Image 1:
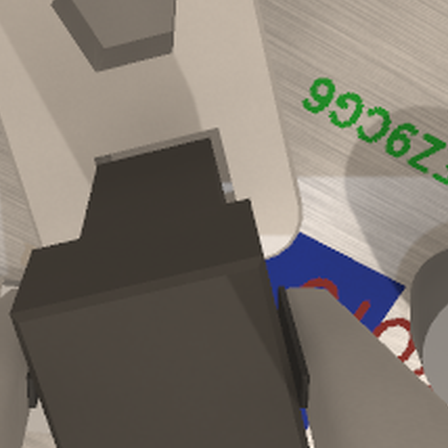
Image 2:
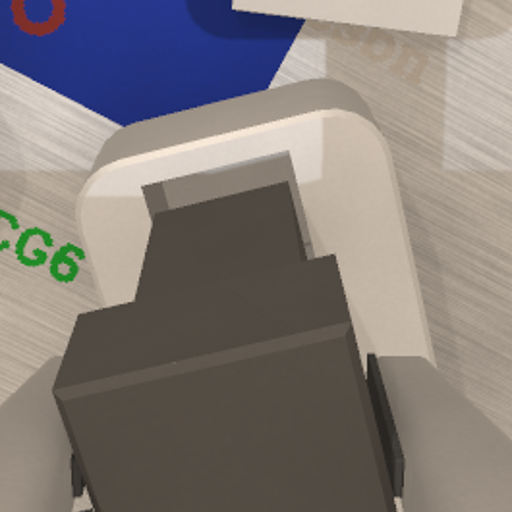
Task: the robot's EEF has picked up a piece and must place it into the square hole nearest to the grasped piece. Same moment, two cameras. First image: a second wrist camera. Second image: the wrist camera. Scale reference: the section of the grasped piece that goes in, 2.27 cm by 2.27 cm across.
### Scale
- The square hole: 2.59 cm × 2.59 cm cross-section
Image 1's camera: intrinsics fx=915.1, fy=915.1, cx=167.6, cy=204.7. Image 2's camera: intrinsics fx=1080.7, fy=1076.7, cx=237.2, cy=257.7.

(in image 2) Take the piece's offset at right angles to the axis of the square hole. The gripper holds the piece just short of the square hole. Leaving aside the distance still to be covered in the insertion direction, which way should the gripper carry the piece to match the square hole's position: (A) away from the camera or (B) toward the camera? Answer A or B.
B
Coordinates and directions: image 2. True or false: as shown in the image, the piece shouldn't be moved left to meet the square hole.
False
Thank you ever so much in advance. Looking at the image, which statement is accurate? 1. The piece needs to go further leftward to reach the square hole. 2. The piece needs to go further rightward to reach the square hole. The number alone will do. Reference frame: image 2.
1
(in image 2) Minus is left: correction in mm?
-0.8 mm
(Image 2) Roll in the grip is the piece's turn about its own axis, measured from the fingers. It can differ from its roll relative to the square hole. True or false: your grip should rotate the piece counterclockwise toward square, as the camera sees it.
False
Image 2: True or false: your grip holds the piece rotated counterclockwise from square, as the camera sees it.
True
